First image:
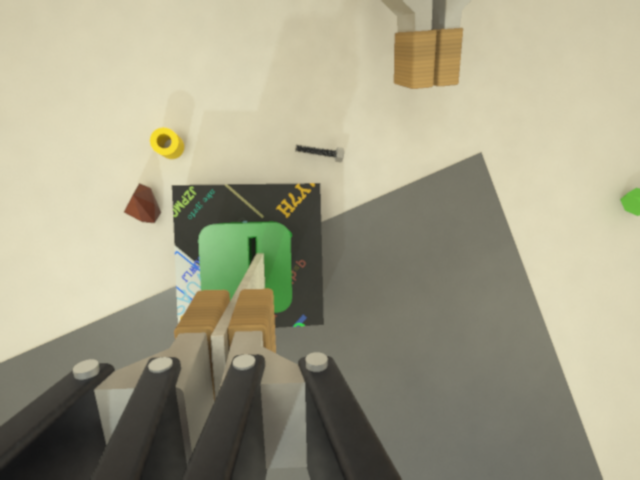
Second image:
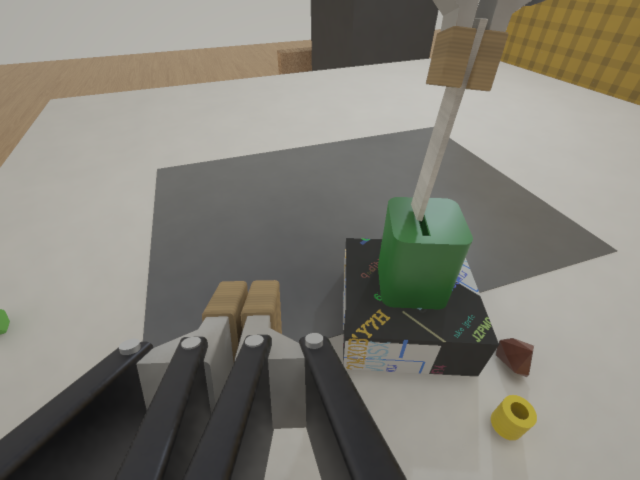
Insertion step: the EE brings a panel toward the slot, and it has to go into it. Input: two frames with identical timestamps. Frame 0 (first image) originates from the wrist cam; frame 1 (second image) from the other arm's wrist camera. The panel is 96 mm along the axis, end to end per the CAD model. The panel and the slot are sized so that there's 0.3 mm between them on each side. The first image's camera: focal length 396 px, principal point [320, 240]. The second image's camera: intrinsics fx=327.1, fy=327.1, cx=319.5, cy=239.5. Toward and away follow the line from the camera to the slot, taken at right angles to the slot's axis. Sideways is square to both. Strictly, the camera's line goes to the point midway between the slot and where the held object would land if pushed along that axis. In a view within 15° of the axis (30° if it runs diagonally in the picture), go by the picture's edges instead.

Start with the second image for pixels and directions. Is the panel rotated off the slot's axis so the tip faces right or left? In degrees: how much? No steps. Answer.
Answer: 4 degrees left
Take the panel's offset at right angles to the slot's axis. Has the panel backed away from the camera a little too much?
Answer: Yes
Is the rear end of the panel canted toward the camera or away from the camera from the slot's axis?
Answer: away
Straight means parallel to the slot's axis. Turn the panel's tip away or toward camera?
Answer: away
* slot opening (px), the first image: [252, 257]
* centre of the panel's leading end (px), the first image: [260, 272]
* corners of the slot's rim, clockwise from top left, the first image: [248, 237], [256, 237], [257, 276], [249, 276]
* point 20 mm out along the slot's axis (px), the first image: [251, 261]
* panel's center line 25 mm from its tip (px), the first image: [254, 287]
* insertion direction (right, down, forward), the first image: [-0.14, -0.06, 0.99]
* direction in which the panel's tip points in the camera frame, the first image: [-0.04, -0.17, 0.98]
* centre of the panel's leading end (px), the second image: [416, 212]
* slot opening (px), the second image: [423, 224]
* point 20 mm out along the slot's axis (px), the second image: [431, 195]
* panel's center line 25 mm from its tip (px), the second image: [428, 173]
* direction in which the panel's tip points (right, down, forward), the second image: [-0.10, 0.81, 0.57]
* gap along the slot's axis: 3.2 mm
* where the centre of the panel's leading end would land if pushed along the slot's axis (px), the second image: [415, 216]
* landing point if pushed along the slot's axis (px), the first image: [261, 271]
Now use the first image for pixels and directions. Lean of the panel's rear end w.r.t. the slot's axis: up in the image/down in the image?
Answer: down
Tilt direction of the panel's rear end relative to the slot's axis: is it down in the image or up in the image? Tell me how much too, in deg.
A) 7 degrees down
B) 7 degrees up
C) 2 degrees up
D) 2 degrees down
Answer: A
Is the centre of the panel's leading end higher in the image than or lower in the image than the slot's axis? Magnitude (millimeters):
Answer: 7.2 mm lower
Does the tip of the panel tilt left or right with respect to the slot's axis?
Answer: right
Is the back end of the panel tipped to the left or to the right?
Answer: left
